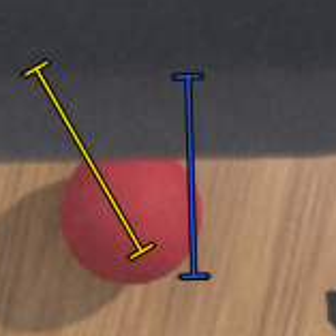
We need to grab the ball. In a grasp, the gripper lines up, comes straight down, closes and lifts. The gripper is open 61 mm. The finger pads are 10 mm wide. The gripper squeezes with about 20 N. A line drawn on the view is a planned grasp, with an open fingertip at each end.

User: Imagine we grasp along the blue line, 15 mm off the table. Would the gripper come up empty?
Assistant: Yes.
